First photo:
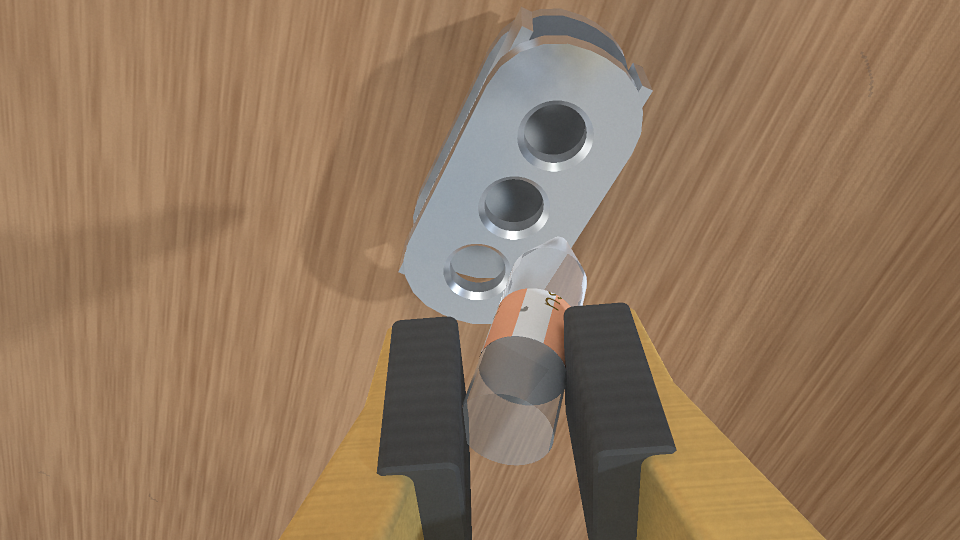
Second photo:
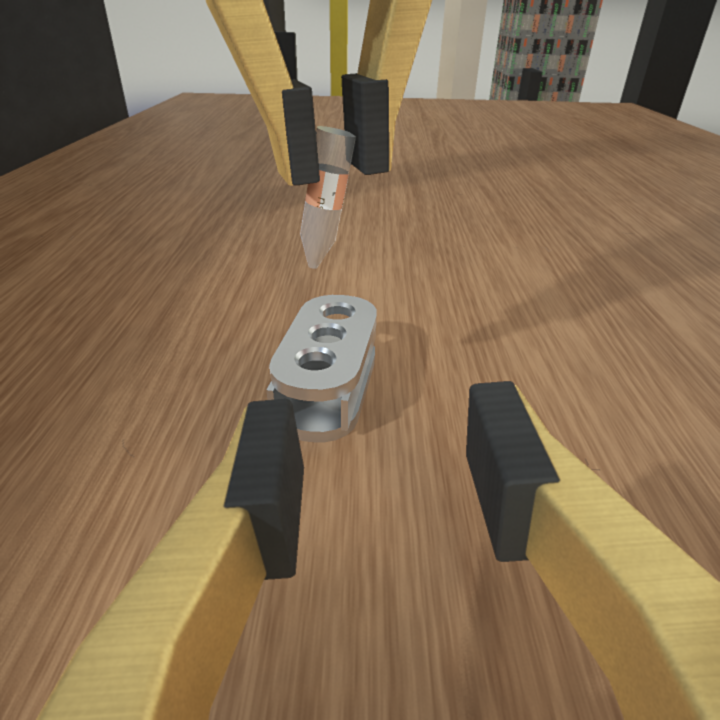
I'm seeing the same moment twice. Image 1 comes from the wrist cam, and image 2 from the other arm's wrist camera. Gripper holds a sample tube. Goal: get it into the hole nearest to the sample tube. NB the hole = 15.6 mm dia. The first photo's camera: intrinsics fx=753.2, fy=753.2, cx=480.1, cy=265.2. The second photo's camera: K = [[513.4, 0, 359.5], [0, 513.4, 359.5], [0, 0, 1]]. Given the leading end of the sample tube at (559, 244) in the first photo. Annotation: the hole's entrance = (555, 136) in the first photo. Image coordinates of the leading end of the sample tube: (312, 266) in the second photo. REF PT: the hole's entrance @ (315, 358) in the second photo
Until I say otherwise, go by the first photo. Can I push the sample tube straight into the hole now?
Not yet. Swing the sample tube's rear end 12° right, pivoting on its leading end. Move the sample tube 2 mm right and 5 mm to the near side. Then slide it straight in.
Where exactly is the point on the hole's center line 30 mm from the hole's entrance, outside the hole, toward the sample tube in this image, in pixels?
(562, 194)
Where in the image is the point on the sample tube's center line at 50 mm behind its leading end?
(508, 419)
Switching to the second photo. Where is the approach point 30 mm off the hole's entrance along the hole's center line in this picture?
(313, 298)
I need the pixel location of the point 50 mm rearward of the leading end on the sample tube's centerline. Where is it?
(335, 138)
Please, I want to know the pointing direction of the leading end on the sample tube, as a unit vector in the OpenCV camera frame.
[-0.21, 0.84, 0.51]
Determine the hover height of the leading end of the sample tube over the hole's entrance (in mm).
42 mm
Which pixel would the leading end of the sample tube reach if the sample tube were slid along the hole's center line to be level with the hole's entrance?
(315, 352)
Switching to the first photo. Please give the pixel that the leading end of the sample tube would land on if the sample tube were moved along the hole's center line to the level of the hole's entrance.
(550, 154)
